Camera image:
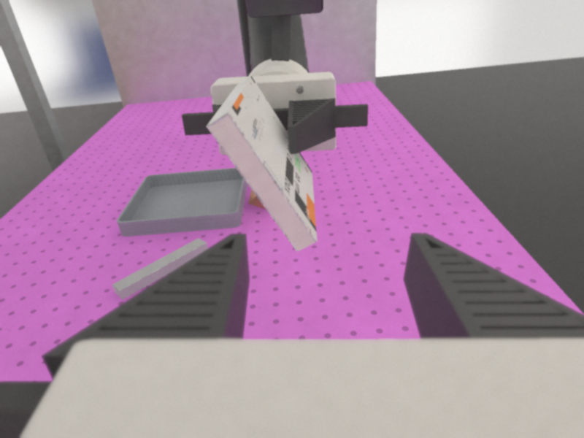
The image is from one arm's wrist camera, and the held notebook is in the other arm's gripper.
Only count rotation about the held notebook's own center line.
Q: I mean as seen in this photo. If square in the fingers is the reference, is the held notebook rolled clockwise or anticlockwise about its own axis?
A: Anticlockwise
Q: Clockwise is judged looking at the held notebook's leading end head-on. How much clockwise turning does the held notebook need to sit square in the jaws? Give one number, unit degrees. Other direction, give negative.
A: 29
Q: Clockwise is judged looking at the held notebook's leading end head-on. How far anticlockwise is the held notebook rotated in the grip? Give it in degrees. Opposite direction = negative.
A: 29
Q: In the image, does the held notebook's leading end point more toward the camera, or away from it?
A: Toward
